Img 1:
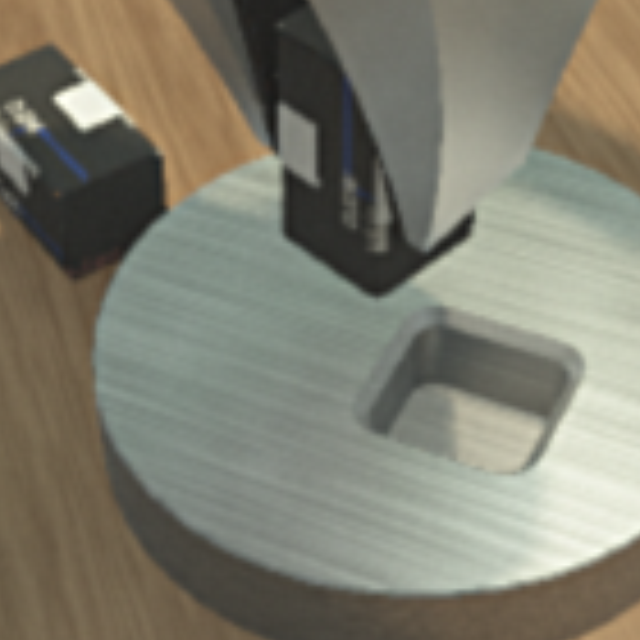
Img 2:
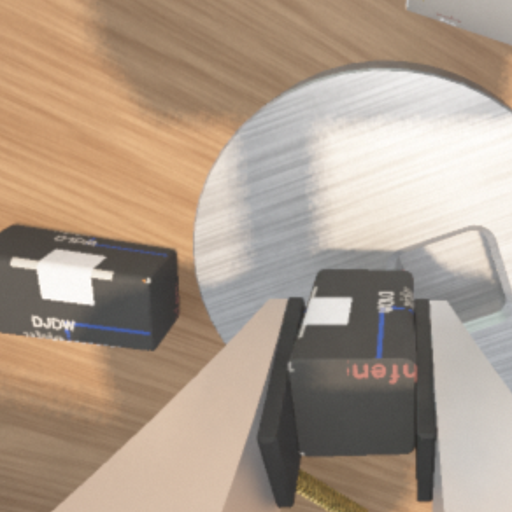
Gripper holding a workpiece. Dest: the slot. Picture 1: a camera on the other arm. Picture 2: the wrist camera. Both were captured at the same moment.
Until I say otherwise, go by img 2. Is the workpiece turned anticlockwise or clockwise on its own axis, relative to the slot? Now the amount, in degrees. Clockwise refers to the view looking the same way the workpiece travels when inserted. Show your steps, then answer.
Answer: Across its tip, its midline runs from (319, 311) to (413, 311)
Matched to the slot, that would run from (323, 325) to (410, 296)
So it's rolled about 21° clockwise
Final answer: 21° clockwise

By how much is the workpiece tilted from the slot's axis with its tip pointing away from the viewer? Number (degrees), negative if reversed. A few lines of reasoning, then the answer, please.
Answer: If it were straight, the workpiece would be seen about 28° from end-on
It's seen about 28° from end-on
Its back end leans 28 - 28 = 0°
Final answer: 0

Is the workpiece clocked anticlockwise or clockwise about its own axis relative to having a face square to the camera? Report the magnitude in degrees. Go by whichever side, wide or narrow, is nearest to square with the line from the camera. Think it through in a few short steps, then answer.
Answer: Across its tip, its midline runs from (319, 311) to (413, 311)
Square to the camera, that would run from (319, 305) to (412, 317)
So it's rolled about 8° anticlockwise
Final answer: 8° anticlockwise

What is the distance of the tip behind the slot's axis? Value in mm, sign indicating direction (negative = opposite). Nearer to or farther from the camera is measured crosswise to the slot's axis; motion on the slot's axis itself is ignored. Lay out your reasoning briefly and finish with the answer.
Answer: Img 2: tip at (366, 311), slot at (452, 287)
Img 1: tip at (377, 234), slot at (469, 386)
Let g be the gap along the axis, d the offset away from img 2's camera, and s the offset to the right in img 2
s ≈ -16.6 mm
In img 2 it looks 1.8 mm out along the axis: 0.43 g + 0.89 d + 0.15 s = 1.8
In img 1 it looks 17.2 mm out along the axis: 0.68 g - 0.58 d - 0.45 s = 17.2
Solving: g = 13.0 mm, d = -1.5 mm
Final answer: -1.5

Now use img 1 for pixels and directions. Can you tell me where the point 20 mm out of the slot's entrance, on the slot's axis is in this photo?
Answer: (479, 263)

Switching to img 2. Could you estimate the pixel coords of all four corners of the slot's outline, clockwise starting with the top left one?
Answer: (390, 261), (484, 229), (510, 312), (424, 340)

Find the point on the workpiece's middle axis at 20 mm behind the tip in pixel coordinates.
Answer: (359, 371)

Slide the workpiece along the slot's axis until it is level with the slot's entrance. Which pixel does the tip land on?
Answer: (370, 281)

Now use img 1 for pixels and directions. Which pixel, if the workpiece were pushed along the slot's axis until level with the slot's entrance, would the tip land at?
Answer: (375, 311)
